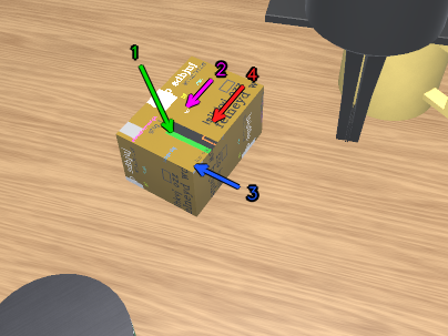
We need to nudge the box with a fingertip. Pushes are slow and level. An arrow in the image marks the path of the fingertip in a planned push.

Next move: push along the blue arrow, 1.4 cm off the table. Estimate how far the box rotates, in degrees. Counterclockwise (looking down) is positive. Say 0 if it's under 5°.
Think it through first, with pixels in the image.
The push goes from (238, 186) to (196, 166).
In the image, it goes mostly left.
The center of mass is at (194, 133). Projected to the push's height, it's at (194, 142).
The push's line passes below the center of mass.
Pushing left, below the center of mass, turns it clockwise.
Answer: -17
